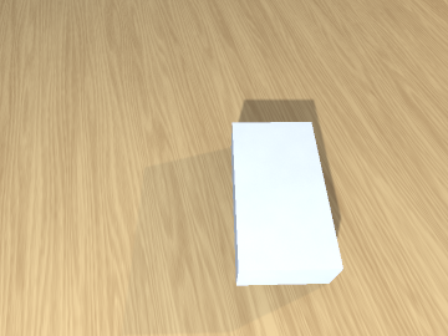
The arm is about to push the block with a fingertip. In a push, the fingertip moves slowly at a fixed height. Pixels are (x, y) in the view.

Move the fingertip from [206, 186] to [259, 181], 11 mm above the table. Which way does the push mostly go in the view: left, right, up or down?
right

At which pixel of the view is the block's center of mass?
[277, 196]

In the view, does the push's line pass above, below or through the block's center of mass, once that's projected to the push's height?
Above it

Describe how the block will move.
It slides, and turns clockwise by about 15° (seen from above).
